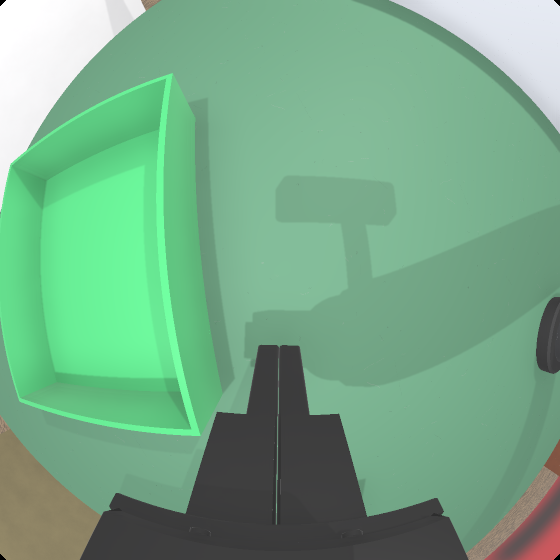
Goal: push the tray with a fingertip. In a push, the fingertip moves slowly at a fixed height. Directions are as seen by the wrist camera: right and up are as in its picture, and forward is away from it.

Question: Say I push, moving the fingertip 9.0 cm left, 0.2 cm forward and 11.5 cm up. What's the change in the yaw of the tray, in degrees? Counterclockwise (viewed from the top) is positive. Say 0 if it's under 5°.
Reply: 15
